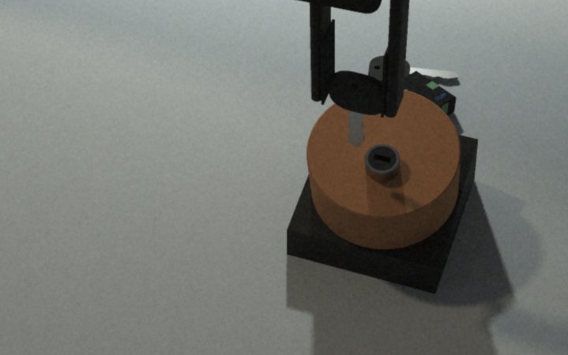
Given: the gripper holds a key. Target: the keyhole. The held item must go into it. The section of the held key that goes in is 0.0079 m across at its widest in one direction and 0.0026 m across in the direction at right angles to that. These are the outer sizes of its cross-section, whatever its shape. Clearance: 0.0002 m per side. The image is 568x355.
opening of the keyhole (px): [382, 158]
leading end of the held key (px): [356, 144]
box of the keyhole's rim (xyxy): [372, 153, 391, 162]
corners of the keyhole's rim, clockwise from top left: [374, 153], [391, 157], [389, 162], [372, 158]
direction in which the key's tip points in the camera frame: [0.00, 0.54, 0.84]
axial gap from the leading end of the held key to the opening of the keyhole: 17 mm
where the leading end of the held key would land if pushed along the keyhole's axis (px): [358, 164]
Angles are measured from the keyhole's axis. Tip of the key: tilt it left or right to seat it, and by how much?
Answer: Right by 3°
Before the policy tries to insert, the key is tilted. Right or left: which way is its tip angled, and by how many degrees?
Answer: Left, 3 degrees
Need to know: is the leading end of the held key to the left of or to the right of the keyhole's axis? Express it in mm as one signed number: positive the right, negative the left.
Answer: -12
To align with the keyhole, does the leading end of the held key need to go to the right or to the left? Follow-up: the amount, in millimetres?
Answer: 12 mm right
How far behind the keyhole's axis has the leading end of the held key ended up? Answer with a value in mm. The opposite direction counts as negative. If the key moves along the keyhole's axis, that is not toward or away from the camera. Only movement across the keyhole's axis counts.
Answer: -3
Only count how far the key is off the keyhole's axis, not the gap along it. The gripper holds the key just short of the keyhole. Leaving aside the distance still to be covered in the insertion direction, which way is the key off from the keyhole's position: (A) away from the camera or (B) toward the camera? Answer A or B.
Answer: B
